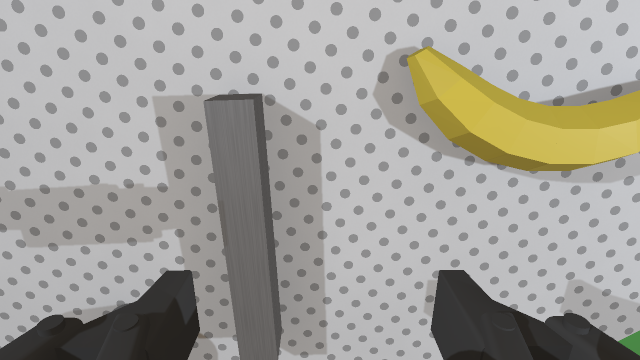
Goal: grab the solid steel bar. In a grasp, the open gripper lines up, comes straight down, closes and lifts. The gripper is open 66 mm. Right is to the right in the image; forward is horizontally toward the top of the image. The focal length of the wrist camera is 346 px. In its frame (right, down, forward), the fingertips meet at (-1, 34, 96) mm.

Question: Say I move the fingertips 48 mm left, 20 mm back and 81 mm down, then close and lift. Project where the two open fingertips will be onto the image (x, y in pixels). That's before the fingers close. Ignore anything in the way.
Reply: (158, 228) and (286, 227)

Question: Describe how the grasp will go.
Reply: It's held firmly, and lifts cleanly.

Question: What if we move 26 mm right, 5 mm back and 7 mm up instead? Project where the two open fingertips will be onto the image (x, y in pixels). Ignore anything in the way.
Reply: (290, 333) and (540, 332)

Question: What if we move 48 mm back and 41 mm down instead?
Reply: (240, 328) and (391, 328)

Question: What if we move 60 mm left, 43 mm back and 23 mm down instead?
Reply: (71, 356) and (246, 355)

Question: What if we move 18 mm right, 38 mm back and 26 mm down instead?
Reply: (275, 337) and (447, 337)

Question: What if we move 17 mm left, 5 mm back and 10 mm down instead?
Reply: (152, 295) and (368, 294)

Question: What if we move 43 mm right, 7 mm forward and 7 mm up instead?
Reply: (354, 294) and (613, 294)

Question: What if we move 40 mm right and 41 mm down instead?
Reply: (333, 230) and (502, 230)

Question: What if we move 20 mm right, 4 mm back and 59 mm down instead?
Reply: (286, 218) and (436, 218)
